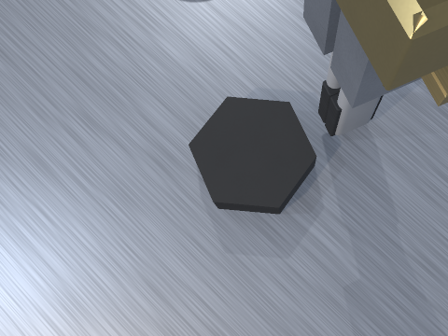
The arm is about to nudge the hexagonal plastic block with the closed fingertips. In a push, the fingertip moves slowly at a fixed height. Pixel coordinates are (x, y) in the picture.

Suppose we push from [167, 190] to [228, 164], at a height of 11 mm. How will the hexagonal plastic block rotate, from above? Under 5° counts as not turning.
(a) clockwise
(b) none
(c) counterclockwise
b
